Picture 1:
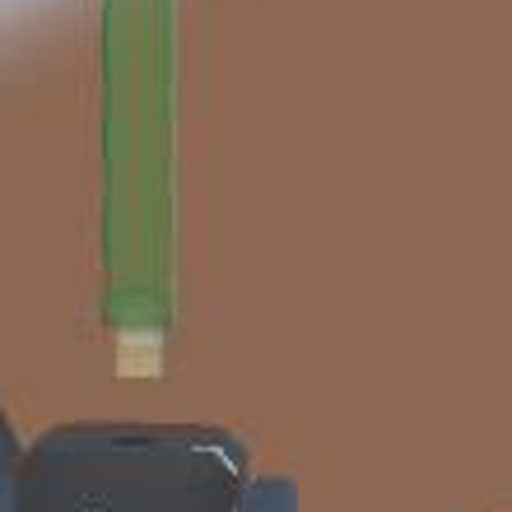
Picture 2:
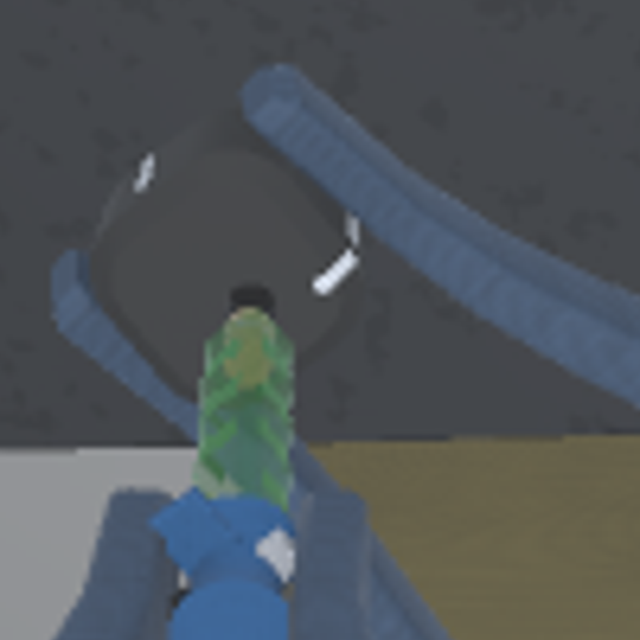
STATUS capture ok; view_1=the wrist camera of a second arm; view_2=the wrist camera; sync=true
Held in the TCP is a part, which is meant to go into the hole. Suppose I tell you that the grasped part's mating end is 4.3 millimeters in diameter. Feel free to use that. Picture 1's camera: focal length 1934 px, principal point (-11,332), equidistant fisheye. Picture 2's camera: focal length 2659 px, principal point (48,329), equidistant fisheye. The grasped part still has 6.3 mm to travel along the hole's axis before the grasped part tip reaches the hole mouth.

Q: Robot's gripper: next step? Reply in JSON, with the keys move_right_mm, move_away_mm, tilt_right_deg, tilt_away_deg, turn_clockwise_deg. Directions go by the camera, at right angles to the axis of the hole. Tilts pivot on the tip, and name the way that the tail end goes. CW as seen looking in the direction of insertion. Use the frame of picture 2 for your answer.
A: {"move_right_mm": -0.1, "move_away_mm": 0.2, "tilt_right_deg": -2, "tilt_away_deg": -1, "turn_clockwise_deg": 0}
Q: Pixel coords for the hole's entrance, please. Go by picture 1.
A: (135,441)
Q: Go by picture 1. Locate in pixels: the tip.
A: (138,374)
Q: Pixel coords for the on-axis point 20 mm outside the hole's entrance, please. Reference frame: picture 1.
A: (136,226)
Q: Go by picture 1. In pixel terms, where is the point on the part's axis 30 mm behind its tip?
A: (139,48)
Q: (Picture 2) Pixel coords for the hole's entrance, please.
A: (251,307)
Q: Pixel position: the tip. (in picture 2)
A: (249,330)
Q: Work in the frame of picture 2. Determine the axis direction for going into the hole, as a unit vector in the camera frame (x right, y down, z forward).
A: [0.11, -0.35, 0.93]
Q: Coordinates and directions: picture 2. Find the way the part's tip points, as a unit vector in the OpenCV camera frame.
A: [0.09, -0.37, 0.93]
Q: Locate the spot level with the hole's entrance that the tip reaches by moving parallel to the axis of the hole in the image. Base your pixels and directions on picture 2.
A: (252,305)
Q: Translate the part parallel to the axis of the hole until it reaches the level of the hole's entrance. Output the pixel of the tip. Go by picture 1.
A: (138,441)
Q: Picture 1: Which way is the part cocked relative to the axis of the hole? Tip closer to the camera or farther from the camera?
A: farther
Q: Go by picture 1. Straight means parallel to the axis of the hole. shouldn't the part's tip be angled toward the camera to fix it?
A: yes
